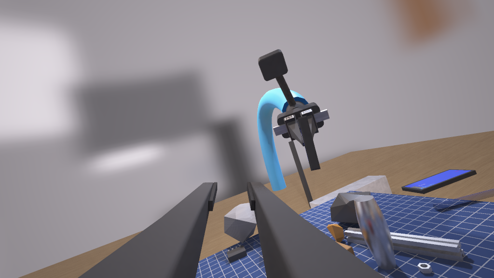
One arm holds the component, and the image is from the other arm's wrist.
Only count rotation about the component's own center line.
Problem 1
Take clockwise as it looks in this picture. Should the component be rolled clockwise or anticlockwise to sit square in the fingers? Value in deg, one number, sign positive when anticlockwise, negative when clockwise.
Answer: 4
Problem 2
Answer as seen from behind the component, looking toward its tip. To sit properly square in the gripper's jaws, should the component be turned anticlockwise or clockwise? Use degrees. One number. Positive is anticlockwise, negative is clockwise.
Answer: -4
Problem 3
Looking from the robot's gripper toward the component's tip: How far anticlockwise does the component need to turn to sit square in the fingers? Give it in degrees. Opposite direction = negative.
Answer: -4
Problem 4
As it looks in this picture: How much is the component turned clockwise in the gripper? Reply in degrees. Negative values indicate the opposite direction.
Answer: 4
